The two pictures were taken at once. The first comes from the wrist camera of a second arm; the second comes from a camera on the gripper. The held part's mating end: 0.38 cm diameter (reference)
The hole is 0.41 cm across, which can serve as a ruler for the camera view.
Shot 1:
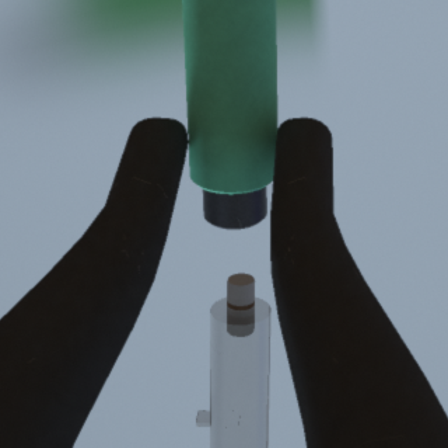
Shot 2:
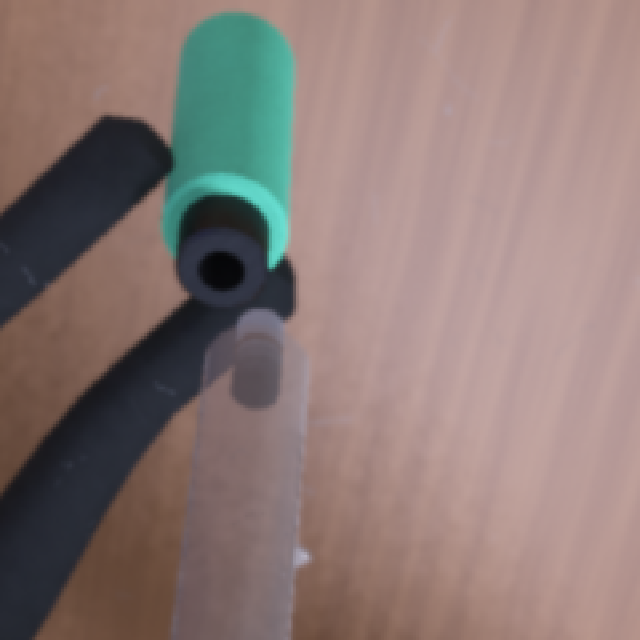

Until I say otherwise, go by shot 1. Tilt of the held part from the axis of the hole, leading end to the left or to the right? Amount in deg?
right, 2.1°
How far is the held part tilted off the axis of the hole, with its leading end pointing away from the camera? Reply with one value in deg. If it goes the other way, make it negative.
+4.1
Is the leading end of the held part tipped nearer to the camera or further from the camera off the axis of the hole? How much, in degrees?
further, 4.1°
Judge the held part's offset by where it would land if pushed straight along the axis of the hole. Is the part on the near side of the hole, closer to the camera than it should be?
No
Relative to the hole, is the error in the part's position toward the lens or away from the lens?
Away from the lens
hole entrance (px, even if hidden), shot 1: [235, 215]
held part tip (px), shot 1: [241, 279]
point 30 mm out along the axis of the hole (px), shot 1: [241, 415]
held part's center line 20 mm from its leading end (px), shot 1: [239, 411]
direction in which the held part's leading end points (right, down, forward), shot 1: [0.03, -0.97, -0.23]
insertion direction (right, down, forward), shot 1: [0.00, -0.95, -0.30]
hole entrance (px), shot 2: [221, 271]
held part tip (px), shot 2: [261, 326]
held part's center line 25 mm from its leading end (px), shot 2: [238, 558]
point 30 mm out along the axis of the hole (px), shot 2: [203, 509]
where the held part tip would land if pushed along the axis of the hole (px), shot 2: [266, 236]
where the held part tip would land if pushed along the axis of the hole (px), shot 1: [238, 197]
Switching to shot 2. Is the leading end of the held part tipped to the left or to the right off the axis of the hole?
right
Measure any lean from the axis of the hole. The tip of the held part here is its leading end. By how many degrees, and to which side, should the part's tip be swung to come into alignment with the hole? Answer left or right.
1.7 degrees, left
